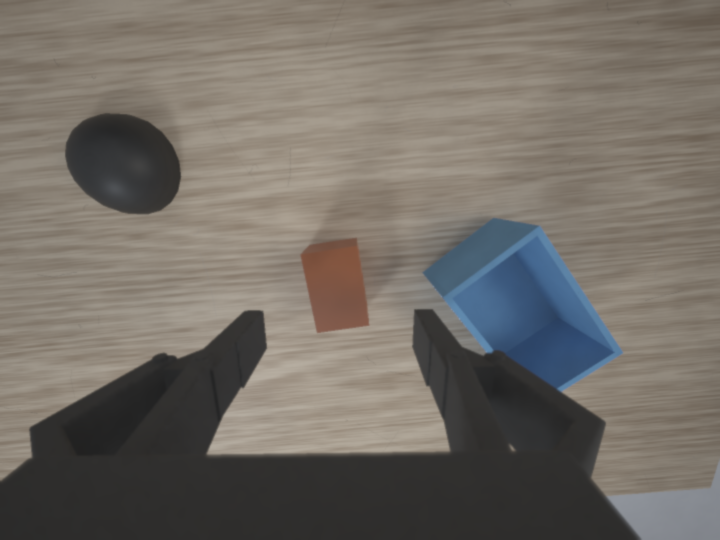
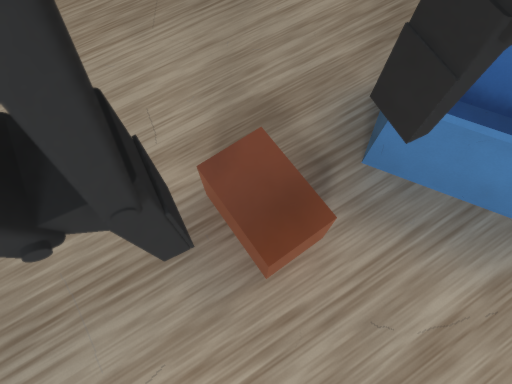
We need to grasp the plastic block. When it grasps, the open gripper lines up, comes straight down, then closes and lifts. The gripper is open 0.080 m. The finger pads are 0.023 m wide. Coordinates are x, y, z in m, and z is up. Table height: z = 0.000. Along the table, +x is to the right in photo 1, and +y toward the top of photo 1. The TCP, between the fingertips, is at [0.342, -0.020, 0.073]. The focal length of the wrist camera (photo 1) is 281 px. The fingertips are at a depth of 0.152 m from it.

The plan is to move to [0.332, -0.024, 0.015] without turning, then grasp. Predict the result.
It's held firmly, and lifts cleanly.
